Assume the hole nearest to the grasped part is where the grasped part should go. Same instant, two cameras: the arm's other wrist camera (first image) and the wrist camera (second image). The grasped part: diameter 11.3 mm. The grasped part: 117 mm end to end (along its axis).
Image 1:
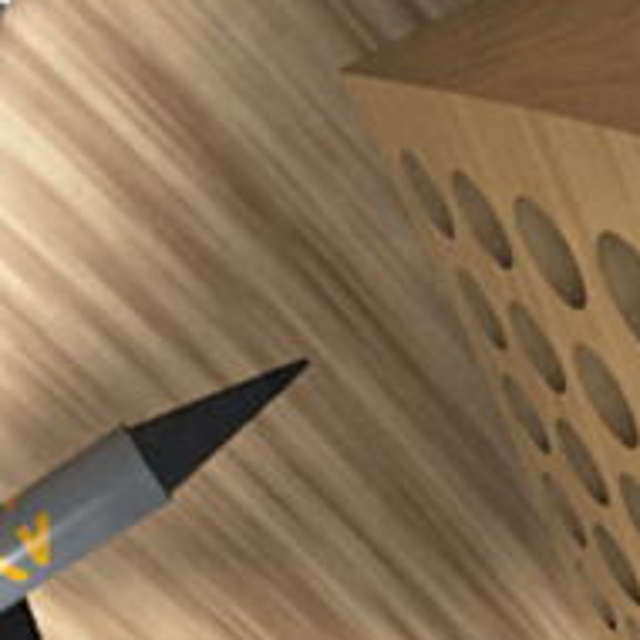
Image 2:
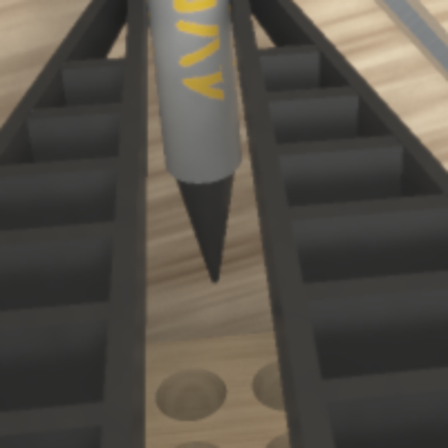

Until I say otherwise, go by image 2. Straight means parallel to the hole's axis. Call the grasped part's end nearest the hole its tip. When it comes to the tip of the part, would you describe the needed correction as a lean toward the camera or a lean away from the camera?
Toward
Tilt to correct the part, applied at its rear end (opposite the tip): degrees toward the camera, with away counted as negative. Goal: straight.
-2.3°
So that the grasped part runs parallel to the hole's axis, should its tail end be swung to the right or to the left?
right
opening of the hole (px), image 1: x=481, y=309
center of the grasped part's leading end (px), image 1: x=308, y=360
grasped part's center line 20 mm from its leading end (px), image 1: x=168, y=449
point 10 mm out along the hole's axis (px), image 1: x=412, y=347
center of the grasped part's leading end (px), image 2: x=215, y=281
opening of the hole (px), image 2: x=191, y=394
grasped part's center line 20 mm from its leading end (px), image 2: x=205, y=177
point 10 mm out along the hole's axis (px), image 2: x=187, y=347
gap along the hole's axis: 22.2 mm
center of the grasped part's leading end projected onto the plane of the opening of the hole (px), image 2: x=221, y=388
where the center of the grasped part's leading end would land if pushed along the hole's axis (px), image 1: x=463, y=272
